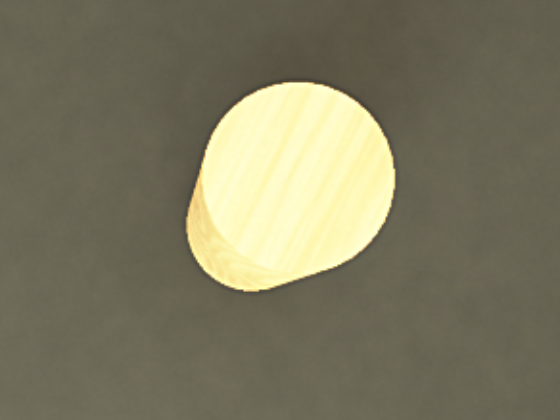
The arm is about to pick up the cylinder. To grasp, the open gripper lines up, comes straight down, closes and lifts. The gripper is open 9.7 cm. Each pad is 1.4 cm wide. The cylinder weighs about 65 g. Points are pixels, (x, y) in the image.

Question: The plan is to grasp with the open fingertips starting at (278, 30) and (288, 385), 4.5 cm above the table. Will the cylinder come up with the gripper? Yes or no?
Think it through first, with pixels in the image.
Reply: Way in: clear.
The fingers overlap it by 2.4 cm from their tips.
Width at the pads: 4.4 cm
Once gripped, the pads press on it head-on.
Weight: about 65 g
Center of mass: (270, 206), 0.1 cm horizontally from the middle of where it's gripped
The pads can hold that.
Answer: Yes
